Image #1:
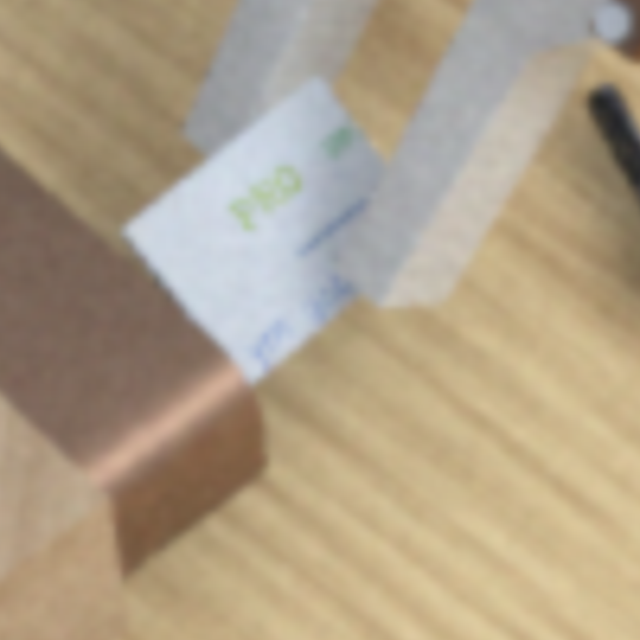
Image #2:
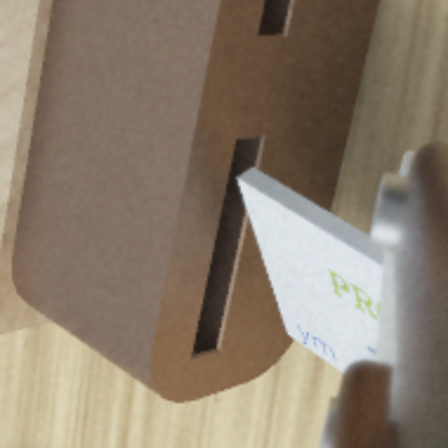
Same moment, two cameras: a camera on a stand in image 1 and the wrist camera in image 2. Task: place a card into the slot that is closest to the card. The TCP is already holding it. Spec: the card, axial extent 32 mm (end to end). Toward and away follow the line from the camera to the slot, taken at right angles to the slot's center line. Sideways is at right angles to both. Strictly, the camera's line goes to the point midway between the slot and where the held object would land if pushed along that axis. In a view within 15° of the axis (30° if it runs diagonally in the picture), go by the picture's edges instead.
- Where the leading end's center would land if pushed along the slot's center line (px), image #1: [154, 330]
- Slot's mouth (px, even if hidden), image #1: [159, 327]
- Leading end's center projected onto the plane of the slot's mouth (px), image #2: [240, 237]
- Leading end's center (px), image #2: [270, 253]
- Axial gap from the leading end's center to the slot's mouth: 4.6 mm
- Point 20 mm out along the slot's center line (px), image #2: [363, 328]
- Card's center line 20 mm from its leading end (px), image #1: [304, 211]
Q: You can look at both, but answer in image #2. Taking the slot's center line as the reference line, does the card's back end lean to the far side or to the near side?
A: Near side
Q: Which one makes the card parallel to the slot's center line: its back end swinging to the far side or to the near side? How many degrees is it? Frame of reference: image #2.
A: 4° to the far side
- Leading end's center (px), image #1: [183, 310]
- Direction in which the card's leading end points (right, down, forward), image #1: [-0.72, 0.64, -0.28]
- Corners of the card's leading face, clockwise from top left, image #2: [235, 177], [251, 166], [300, 322], [286, 333]
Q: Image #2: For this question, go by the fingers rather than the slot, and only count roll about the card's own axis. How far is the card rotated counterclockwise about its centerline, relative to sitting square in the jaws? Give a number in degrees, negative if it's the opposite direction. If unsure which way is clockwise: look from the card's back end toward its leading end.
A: 32
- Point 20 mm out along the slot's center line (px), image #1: [283, 237]
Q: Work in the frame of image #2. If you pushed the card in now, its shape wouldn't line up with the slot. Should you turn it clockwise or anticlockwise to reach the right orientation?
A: Turn it clockwise.
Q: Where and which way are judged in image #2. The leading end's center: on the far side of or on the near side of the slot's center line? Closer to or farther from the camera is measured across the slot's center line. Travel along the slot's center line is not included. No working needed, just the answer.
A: Far side
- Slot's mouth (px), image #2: [227, 248]
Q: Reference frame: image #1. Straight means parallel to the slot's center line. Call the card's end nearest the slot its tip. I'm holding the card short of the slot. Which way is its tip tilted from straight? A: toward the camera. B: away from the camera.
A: B
